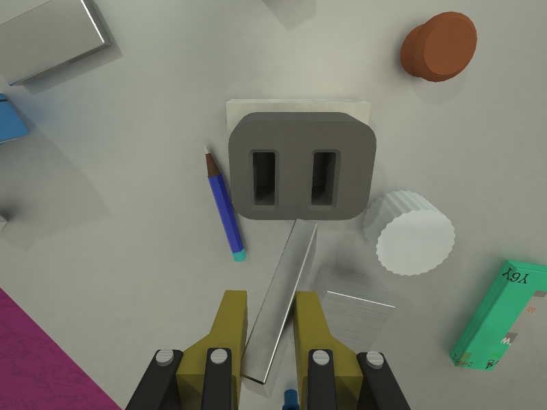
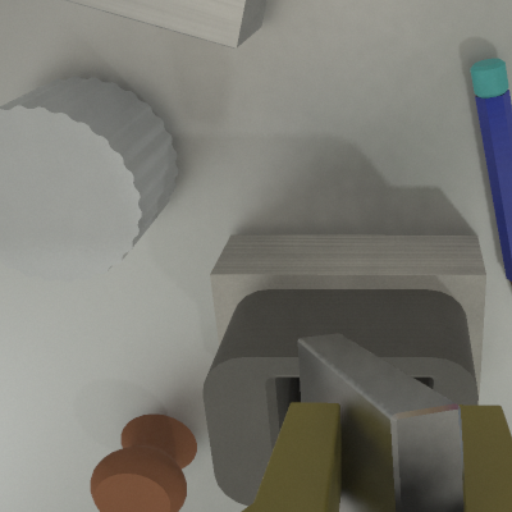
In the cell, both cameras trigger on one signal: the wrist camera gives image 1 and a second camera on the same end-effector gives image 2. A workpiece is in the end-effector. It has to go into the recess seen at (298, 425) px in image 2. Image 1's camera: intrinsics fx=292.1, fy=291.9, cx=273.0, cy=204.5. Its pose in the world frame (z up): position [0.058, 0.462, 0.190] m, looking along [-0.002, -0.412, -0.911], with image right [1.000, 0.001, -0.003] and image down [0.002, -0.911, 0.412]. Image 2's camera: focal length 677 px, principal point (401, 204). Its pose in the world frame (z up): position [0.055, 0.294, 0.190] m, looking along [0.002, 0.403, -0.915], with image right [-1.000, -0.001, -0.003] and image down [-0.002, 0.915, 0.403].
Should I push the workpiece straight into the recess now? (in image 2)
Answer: Not yet. Tilt the workpiece's tail end 15° left and 29° away from the camera, pivoting on its tip. Move the workpiece 4 mm left and 23 mm away from the camera. Then slide it straight in.
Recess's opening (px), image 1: (323, 181)
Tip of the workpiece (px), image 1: (306, 237)
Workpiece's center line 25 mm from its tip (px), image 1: (289, 285)
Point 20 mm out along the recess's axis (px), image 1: (331, 197)
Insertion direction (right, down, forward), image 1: [0.00, -0.41, 0.91]
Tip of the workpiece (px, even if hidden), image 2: (322, 396)
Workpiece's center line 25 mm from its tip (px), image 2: (353, 428)
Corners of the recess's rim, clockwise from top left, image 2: (273, 381), (316, 381), (321, 466), (281, 466)
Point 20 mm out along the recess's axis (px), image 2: (285, 488)
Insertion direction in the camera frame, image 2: [0.00, -0.40, 0.92]
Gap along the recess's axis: 15 mm
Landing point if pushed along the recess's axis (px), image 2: (329, 353)
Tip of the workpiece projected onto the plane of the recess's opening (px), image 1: (303, 222)
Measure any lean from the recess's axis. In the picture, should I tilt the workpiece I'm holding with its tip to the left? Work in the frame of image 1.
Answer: Yes
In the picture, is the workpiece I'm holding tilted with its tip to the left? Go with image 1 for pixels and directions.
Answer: No
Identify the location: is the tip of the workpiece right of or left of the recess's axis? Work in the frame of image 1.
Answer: Left
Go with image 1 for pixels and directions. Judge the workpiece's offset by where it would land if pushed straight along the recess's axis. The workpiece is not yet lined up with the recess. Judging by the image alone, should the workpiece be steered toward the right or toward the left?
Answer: Toward the right
